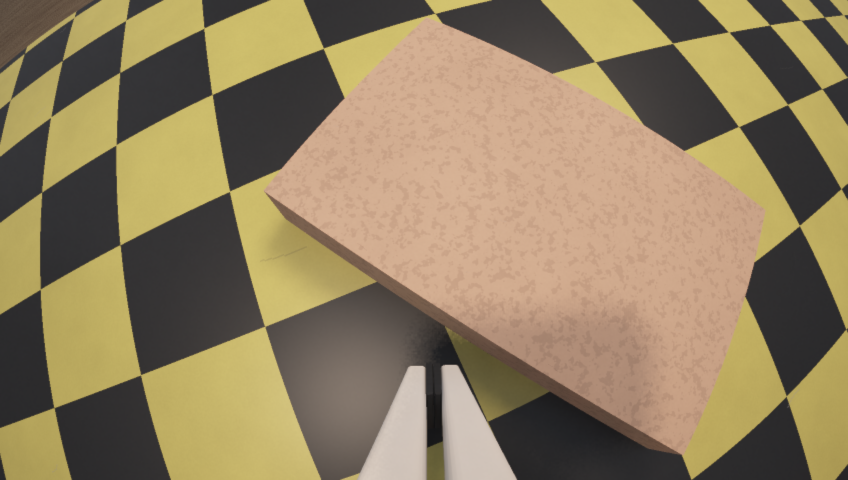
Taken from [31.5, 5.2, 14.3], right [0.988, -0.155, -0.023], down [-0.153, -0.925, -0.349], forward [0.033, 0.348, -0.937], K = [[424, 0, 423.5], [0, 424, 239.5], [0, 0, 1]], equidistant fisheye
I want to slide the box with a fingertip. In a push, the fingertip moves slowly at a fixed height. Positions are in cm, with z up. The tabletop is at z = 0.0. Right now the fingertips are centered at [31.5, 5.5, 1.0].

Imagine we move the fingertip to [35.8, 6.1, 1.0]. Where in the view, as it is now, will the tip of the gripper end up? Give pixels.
[560, 339]

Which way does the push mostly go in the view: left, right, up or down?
right

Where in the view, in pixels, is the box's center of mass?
[540, 211]

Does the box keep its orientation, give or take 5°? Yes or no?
No
